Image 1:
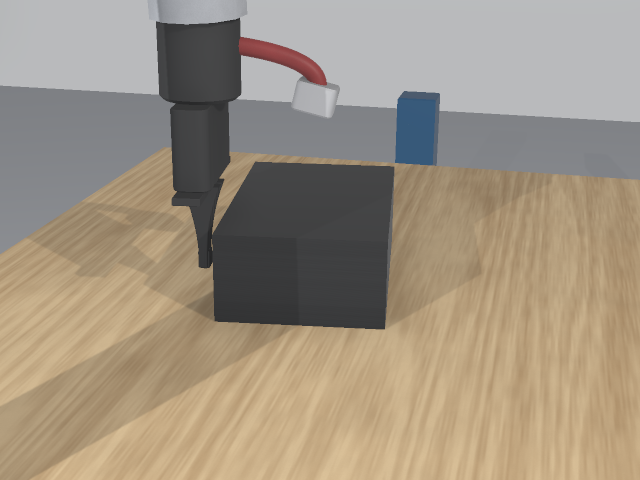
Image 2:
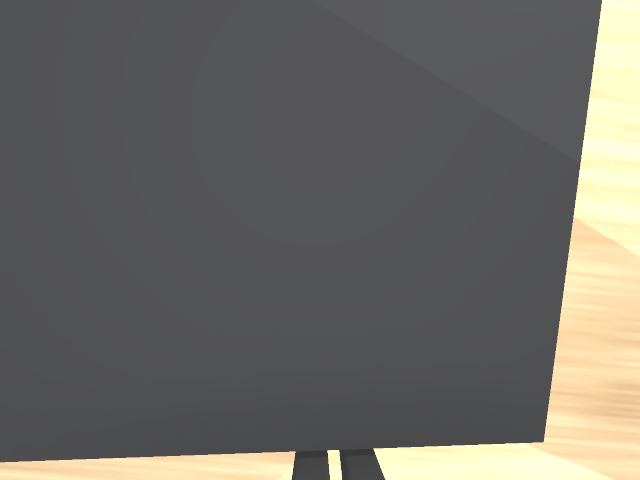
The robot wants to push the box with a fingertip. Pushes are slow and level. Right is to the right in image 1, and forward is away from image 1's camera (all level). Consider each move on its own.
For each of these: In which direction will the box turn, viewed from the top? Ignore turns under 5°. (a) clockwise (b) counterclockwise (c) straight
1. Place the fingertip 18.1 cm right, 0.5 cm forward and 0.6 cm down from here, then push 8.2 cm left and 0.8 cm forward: a
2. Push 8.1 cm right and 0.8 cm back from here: b
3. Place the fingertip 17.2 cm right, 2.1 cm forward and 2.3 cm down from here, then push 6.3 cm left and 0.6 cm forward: a
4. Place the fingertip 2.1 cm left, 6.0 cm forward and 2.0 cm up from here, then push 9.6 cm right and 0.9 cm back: c
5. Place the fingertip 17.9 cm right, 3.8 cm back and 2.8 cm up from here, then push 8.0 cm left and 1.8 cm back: a
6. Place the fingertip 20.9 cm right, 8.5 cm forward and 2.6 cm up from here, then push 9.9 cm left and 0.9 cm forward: b
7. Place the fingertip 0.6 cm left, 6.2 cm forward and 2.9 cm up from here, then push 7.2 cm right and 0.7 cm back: c
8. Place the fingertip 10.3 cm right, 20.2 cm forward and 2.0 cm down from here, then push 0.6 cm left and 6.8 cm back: c
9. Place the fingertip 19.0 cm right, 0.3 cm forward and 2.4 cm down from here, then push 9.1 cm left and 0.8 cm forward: a
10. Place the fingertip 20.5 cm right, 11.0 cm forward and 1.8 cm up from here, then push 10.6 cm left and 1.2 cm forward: b
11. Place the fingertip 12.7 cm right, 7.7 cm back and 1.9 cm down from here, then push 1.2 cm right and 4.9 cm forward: b
